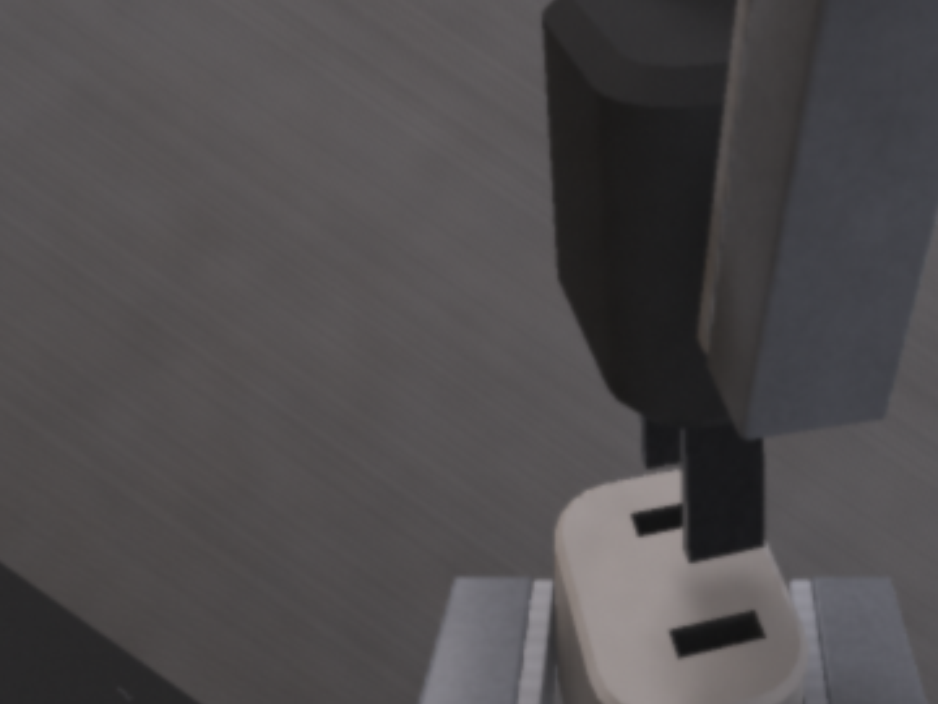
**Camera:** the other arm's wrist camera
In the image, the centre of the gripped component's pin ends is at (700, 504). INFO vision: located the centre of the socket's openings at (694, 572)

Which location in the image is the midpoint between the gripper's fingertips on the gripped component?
(695, 200)
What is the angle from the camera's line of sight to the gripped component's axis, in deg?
53°
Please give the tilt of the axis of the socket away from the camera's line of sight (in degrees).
40°
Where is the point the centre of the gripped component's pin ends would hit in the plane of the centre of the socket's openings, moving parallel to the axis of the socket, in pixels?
(696, 573)
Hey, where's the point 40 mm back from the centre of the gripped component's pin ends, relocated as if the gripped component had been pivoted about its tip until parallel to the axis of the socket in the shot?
(723, 92)
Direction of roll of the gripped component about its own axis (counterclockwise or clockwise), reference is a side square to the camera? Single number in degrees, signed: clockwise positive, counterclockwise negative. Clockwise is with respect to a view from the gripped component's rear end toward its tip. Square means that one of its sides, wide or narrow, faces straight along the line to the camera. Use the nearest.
-17
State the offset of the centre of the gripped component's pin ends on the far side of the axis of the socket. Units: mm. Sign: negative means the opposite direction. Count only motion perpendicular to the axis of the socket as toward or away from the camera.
-0.1
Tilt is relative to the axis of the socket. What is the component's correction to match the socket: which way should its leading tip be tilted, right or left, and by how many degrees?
Left, 4 degrees
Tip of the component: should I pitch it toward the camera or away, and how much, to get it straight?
Away, 10°
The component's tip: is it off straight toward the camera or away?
Toward, by 10°.
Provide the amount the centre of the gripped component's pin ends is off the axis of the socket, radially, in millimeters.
0.2 mm
